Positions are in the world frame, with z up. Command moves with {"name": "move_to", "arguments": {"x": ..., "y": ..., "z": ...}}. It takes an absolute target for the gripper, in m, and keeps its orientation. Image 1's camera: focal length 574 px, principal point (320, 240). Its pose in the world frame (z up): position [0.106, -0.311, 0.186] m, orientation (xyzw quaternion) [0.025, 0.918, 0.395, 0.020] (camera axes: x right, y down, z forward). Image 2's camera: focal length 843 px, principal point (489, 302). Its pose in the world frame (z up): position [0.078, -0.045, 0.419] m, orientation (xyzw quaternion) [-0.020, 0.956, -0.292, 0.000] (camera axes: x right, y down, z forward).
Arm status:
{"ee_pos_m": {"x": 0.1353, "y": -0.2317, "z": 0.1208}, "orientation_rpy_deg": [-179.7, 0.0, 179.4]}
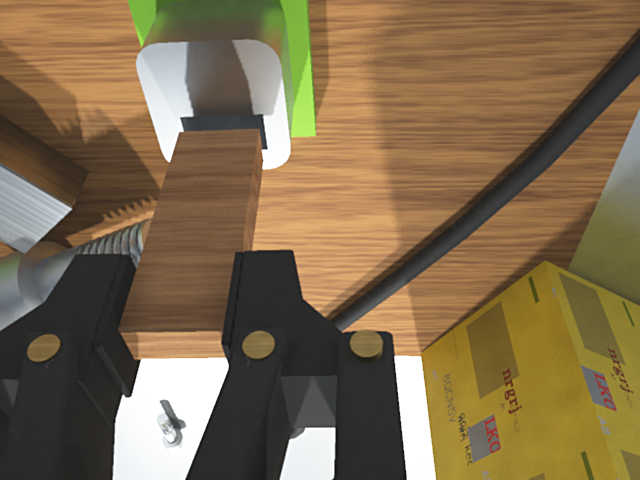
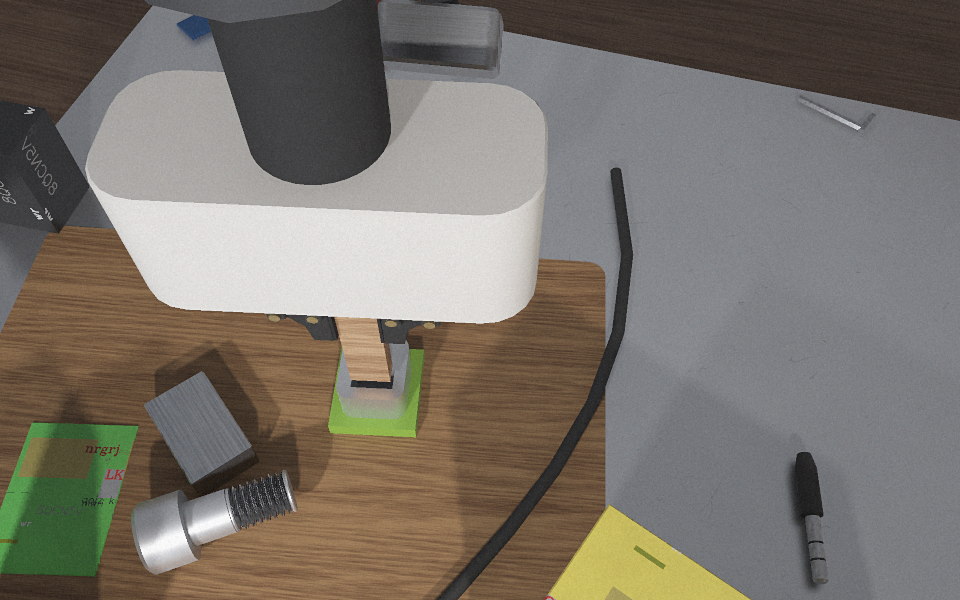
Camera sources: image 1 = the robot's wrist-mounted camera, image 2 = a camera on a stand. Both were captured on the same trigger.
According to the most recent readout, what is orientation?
[-179.7, 0.0, 179.4]
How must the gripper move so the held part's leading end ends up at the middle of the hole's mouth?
{"name": "move_to", "arguments": {"x": 0.1354, "y": -0.2314, "z": 0.1161}}
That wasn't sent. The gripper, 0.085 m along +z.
{"name": "move_to", "arguments": {"x": 0.1353, "y": -0.2317, "z": 0.2058}}
